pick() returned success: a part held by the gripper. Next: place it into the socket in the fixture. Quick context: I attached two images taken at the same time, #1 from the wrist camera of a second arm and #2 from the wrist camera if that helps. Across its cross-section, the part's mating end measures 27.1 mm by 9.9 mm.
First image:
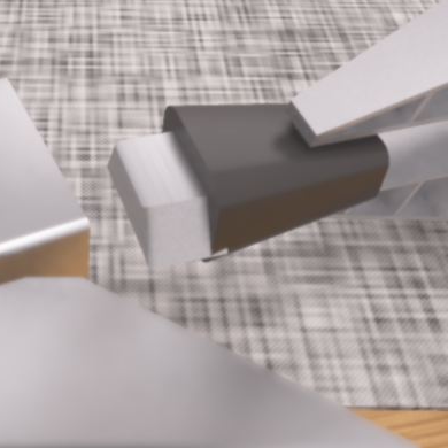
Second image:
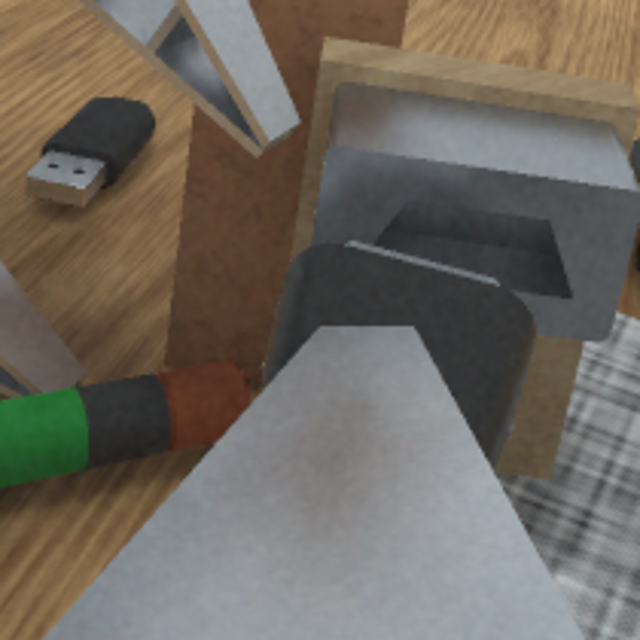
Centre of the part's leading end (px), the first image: (127, 194)
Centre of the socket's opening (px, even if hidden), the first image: (45, 186)
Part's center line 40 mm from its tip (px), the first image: (334, 155)
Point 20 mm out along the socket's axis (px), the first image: (146, 156)
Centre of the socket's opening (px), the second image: (471, 247)
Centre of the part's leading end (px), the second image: (414, 295)
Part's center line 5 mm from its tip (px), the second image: (407, 318)
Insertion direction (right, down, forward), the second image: [0.00, -0.34, 0.94]
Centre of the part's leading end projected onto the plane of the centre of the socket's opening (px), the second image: (414, 240)
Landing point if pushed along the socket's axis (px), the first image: (60, 215)
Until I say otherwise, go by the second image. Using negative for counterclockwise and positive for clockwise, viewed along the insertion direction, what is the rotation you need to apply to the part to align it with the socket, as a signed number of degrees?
-3°
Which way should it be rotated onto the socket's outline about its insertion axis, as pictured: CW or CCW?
CCW
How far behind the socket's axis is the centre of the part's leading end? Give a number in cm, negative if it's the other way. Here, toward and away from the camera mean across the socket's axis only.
-0.13
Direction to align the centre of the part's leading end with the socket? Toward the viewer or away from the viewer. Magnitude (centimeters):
Away, 0.13 cm
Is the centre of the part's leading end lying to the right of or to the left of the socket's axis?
Left
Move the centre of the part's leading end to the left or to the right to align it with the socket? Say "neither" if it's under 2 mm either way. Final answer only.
Right
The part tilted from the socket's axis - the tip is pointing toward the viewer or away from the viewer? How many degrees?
Away, 2 degrees
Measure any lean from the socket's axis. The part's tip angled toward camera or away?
away
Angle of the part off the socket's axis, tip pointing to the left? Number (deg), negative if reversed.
-8
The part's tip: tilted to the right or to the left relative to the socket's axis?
Right
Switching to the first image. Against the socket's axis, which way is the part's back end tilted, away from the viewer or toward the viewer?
Toward
